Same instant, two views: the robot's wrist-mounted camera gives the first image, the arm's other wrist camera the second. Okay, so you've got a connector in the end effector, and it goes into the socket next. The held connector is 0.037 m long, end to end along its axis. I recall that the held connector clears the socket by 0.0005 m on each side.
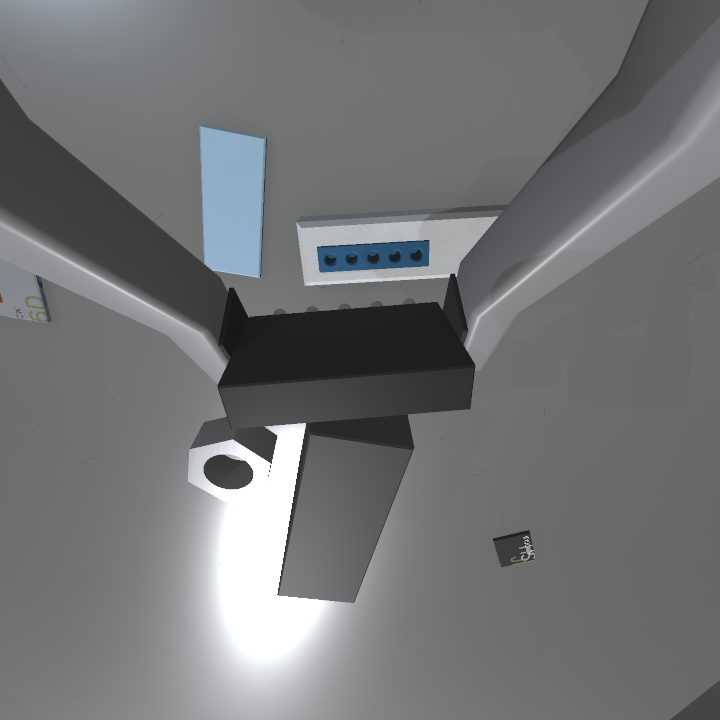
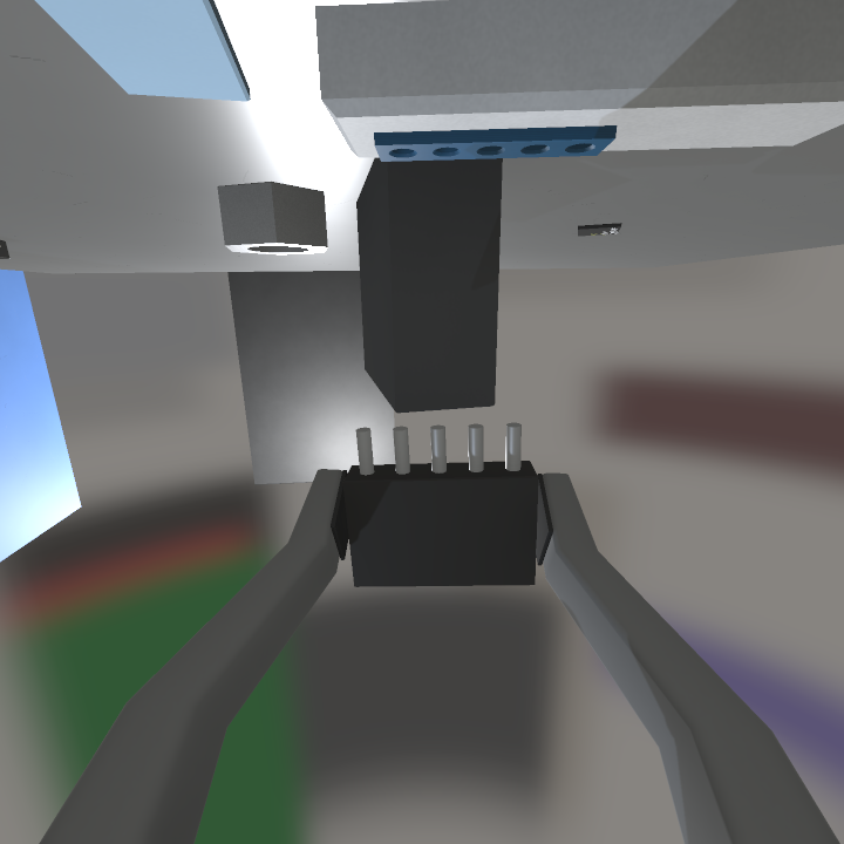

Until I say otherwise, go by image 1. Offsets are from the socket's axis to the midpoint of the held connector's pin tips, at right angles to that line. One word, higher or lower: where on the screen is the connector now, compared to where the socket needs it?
higher
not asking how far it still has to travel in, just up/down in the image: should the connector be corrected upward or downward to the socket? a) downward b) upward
a
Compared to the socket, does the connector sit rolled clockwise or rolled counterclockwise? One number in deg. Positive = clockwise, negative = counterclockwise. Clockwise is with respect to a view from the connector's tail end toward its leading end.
-1
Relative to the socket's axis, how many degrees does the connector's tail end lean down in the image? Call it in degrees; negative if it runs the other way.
1
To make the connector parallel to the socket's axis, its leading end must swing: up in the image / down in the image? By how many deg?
Down, 1 degree
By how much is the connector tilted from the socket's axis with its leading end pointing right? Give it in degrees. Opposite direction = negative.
-2
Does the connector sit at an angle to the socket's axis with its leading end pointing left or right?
Left
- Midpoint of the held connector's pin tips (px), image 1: (344, 309)
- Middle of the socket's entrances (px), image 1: (373, 257)
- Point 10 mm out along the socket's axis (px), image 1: (375, 264)
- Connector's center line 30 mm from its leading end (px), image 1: (348, 376)
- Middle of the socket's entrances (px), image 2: (490, 150)
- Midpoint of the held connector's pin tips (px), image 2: (437, 427)
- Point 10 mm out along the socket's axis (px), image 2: (489, 211)
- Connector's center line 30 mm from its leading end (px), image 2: (442, 550)
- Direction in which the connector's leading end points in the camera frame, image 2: [-0.05, -0.96, -0.29]
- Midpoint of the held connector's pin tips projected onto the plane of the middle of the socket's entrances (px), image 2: (436, 150)
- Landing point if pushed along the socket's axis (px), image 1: (346, 255)
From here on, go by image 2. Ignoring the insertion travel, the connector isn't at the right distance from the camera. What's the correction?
Move it farther from the camera.
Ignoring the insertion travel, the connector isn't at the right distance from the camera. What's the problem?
It's too close to the camera.
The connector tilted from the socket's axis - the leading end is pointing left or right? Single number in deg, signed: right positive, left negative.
-2
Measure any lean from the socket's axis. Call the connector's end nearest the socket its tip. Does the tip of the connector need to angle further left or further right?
Further right
